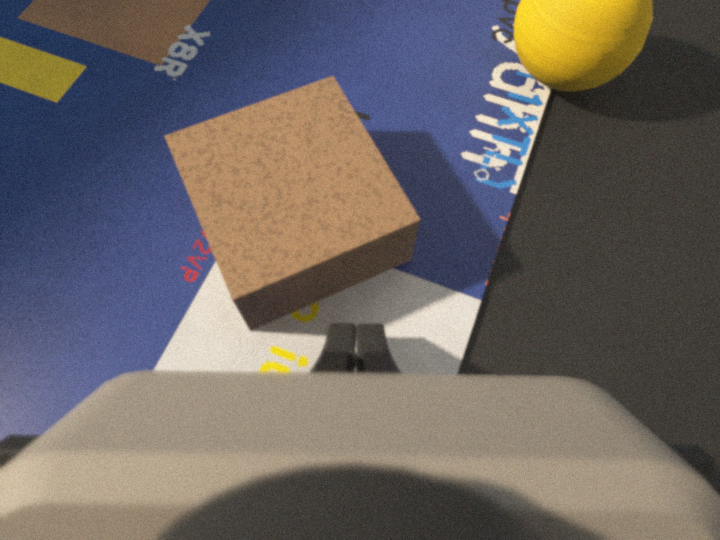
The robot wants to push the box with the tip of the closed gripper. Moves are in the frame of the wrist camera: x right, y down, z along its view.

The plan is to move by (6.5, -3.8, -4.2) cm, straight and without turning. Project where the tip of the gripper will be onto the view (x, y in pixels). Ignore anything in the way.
(624, 206)

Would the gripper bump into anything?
No.
